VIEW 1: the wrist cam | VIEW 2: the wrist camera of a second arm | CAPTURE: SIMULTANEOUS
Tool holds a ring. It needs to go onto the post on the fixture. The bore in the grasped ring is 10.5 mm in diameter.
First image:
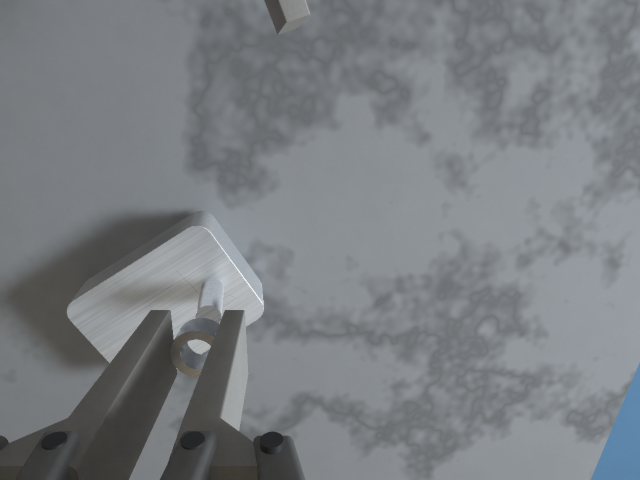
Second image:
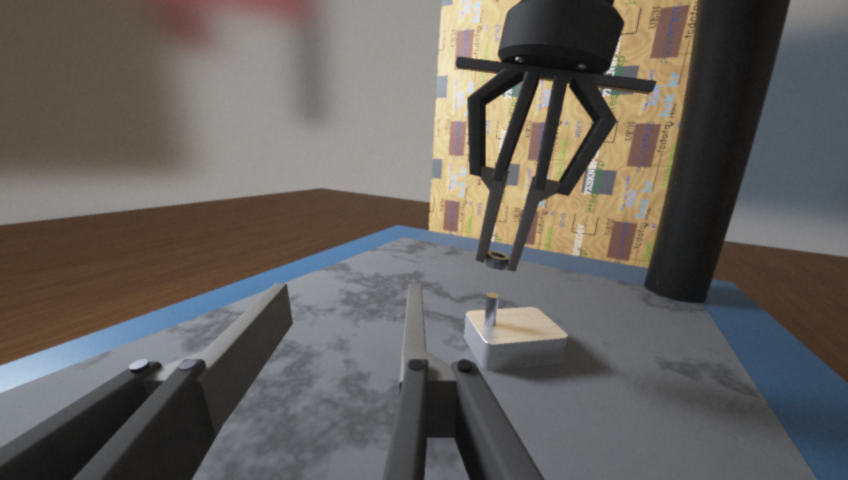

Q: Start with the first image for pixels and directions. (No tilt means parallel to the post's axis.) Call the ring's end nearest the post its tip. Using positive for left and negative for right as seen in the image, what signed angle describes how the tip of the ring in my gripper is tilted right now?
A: -8°
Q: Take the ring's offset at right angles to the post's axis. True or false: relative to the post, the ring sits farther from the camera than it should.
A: False
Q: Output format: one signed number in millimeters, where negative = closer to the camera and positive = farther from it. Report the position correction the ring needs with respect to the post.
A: 5.0
